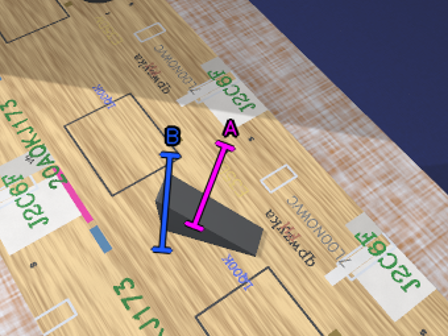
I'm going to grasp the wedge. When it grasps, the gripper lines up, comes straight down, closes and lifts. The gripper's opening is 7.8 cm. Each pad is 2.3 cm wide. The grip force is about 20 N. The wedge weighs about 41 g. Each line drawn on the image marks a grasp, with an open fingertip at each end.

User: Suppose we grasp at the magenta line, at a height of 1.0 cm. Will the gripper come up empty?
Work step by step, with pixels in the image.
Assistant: Open fingertips: (194, 226) and (225, 145)
Way in: a finger hits the wedge at (177, 204).
Answer: Yes
